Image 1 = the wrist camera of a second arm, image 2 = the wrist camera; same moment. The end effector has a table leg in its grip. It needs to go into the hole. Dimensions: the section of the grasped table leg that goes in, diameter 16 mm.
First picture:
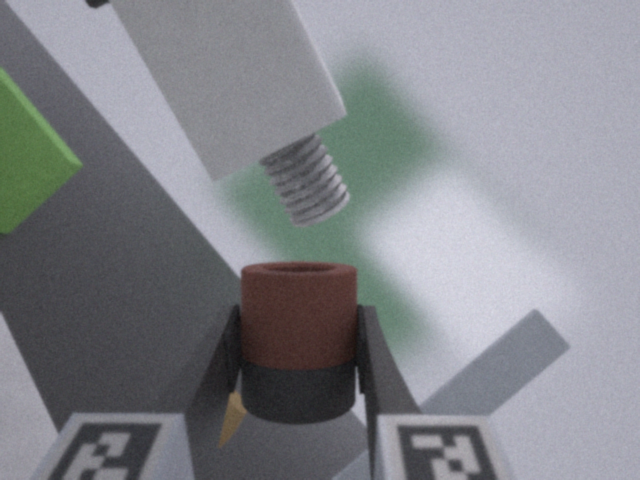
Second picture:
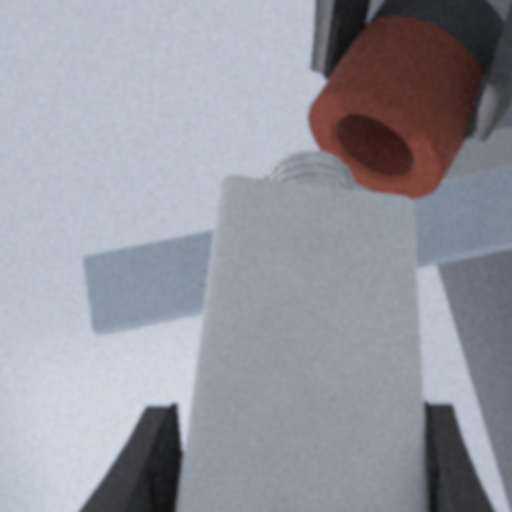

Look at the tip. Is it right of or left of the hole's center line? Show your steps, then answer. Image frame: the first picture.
Tip at (321,210), hole at (299,267)
Gap along the axis ≈ 14.2 mm
Pushed straight in, it lands at (320,269)
Its miss has a component of 21.4 px right
Scale that way ≈ 4.08 px/mm
Offset = 21.4 / 4.08 = 5.2 mm
Answer: right
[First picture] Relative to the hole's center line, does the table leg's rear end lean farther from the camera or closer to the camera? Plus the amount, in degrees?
20° closer
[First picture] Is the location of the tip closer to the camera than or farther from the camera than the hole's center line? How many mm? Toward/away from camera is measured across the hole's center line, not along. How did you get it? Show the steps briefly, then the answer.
The first picture: tip at (321,210), hole at (299,267)
The second picture: tip at (311,183), hole at (372,149)
Let g be the gap along the axis, d the offset away from the first picture's camera, and s the offset to the right in the first picture
s ≈ 5.3 mm
In the first picture it looks 13.6 mm out along the axis: 0.99 g + 0.12 d = 13.6
In the second picture it looks 11.1 mm out along the axis: 0.84 g + 0.51 d + 0.17 s = 11.1
Solving: g = 14.1 mm, d = -3.3 mm
Answer: 3.3 mm closer
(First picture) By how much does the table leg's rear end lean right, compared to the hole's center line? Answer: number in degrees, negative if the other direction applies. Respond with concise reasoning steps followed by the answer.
Tip at (321,210)
30 mm back along its center line: (260,93)
If it were straight, that would be at (322,82)
The difference has a component of 60.3 px left
At about 4.43 px/mm, that's 60.3 / 4.43 = 13.6 mm
Its rear end leans asin(13.6 / 30) = 27° that way, so its tip points right
Answer: -27
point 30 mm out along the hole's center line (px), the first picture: (300,145)
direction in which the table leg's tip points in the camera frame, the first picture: [0.44, 0.82, 0.36]
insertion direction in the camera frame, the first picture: [-0.01, 1.00, 0.06]
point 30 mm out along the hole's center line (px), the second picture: (294,271)
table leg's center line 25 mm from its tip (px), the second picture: (306,278)
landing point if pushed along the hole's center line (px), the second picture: (347,128)
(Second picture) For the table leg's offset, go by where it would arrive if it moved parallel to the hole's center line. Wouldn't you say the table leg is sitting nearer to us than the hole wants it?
Yes
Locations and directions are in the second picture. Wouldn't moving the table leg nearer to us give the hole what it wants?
No
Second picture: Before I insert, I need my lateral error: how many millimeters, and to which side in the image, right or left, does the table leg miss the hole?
6.1 mm, left
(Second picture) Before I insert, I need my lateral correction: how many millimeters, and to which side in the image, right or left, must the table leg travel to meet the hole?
6.1 mm, right
